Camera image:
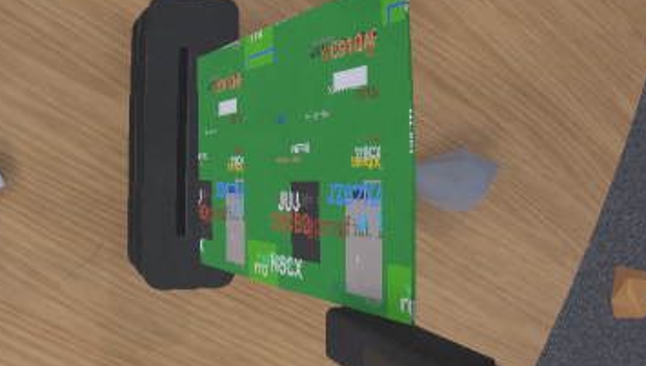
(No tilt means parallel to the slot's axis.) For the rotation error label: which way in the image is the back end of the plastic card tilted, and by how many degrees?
Right, 8°

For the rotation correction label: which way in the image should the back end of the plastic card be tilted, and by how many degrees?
Left, 8°

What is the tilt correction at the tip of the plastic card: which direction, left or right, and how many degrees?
Right, 8°

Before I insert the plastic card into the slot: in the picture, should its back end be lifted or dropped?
Dropped

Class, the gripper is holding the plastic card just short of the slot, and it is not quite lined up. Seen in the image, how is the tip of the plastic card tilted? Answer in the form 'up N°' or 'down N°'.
down 2°

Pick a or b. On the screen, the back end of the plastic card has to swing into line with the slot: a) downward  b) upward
a

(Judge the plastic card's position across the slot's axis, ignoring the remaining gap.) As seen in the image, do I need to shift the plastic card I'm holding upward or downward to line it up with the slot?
upward

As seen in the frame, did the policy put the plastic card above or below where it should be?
Below
